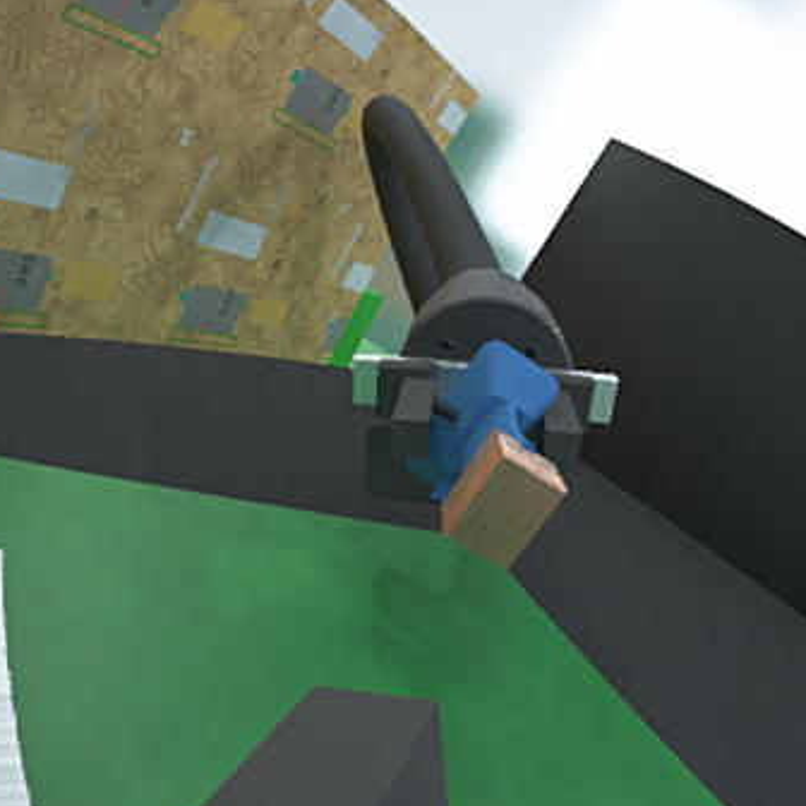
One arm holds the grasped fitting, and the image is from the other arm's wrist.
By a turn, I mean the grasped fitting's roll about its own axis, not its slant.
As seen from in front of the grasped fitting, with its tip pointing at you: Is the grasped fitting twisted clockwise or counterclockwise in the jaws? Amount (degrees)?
clockwise, 29°
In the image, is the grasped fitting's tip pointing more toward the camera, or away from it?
toward
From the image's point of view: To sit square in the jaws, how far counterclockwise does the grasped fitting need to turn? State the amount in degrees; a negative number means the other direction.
29
